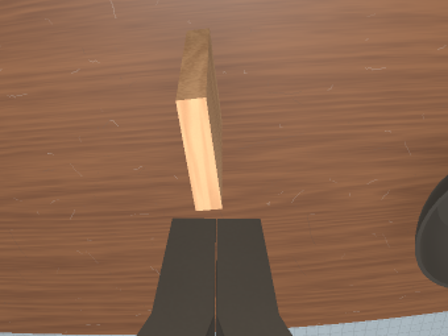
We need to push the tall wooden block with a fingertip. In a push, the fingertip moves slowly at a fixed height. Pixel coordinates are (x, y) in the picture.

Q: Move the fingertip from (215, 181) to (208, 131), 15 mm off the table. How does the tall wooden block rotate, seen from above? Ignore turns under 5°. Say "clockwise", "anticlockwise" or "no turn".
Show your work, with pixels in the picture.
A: In the picture, it goes mostly up.
The center of mass is at (203, 112). Projected to the push's height, it's at (204, 89).
The push's line passes through the center of mass.
Pushing up, through the center of mass, slides it with almost no turn.
Answer: no turn
